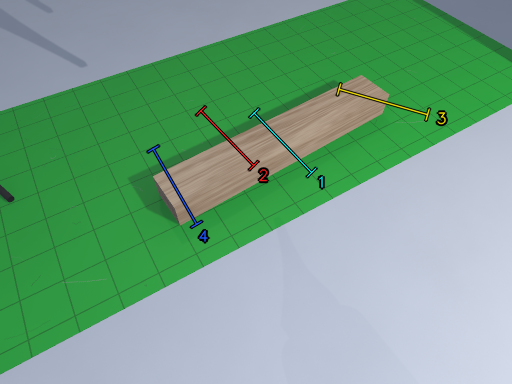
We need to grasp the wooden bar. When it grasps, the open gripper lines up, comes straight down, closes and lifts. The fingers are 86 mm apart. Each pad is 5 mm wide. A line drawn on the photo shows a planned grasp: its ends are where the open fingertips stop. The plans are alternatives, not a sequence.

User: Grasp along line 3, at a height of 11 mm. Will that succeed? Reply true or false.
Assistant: false

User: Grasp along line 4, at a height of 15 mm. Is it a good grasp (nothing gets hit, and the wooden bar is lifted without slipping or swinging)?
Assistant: Yes

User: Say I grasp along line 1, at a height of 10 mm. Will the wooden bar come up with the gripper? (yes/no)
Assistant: yes
